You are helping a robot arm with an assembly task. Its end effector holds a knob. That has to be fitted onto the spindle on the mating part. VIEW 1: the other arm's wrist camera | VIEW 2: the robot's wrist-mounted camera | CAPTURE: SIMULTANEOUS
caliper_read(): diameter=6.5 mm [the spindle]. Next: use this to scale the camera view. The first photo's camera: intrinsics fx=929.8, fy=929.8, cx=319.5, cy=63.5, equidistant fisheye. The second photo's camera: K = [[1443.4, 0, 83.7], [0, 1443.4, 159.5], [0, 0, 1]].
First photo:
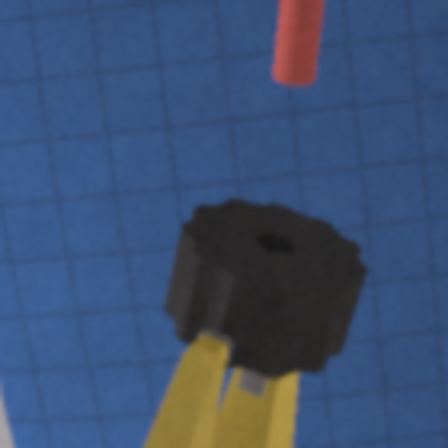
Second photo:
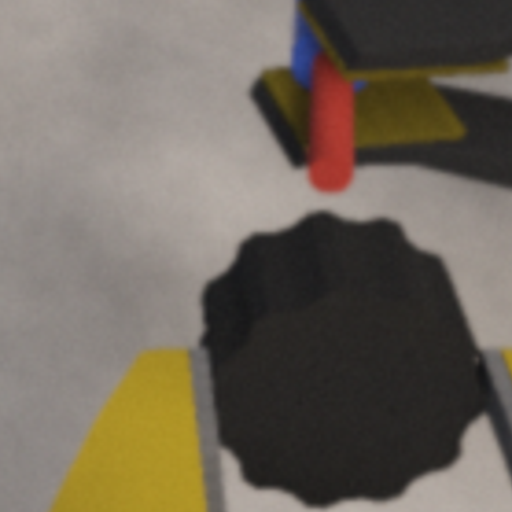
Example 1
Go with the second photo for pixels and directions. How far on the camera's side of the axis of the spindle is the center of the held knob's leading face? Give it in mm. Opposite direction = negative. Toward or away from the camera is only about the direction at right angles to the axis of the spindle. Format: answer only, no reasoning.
0.0
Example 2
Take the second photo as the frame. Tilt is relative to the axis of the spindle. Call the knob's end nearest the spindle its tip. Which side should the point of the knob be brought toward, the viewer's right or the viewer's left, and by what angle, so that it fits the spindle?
The viewer's right, 9°
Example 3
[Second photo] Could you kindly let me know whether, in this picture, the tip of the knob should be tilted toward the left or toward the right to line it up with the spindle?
The tip should be tilted toward the right.
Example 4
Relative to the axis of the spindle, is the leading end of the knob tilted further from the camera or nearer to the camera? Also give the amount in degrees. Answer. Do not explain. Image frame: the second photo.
5° further
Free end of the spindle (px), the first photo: (293, 77)
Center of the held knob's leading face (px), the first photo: (275, 243)
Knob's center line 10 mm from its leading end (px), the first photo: (262, 292)
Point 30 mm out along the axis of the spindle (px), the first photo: (276, 237)
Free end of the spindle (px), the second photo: (330, 176)
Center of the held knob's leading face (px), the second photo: (325, 319)
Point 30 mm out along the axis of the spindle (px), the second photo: (327, 312)
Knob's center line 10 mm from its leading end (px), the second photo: (337, 368)
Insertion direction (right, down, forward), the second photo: [0.15, -0.57, 0.81]
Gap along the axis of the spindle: 31.3 mm
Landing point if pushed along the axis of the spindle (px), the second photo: (329, 175)
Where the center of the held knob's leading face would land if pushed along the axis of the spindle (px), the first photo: (294, 76)
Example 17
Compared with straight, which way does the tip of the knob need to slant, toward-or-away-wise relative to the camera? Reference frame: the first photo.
Toward the camera
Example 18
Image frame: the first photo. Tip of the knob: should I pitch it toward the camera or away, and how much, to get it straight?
Toward, 7°
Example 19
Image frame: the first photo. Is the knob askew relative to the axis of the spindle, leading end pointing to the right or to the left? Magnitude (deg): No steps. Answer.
8° right
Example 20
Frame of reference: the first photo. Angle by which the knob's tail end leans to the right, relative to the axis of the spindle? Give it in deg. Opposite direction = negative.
-8
